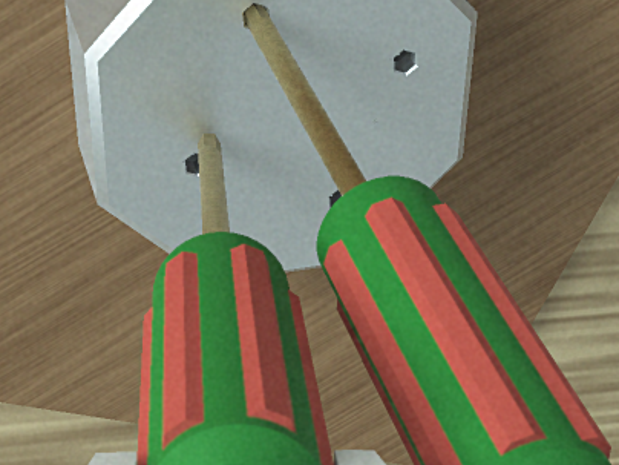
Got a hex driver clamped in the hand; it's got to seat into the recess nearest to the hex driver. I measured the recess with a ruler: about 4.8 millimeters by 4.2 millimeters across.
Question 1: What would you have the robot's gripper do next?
Tilt the hex driver's back end 5.6 degrees to the right and 16.7 degrees away from the viewer, pivoting on its leading end. Turn it 19.4 degrees clockwise, as seen from its back end. Shift the hex driver 3.8 mm to the left and 3.7 mm away from the viewer. Then guide it straight in.
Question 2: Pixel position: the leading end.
[209, 143]
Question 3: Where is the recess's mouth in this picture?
[196, 164]
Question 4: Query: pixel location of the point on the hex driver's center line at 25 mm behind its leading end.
[212, 182]
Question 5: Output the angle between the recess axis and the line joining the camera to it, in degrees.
32.0
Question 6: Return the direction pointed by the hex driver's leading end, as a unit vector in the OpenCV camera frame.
[-0.08, -0.47, 0.88]
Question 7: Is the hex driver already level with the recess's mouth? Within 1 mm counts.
Yes
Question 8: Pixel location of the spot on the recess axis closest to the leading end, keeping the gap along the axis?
[197, 166]
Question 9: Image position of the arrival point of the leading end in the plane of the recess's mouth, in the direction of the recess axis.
[208, 141]
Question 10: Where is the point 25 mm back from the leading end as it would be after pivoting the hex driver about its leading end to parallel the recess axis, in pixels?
[240, 211]
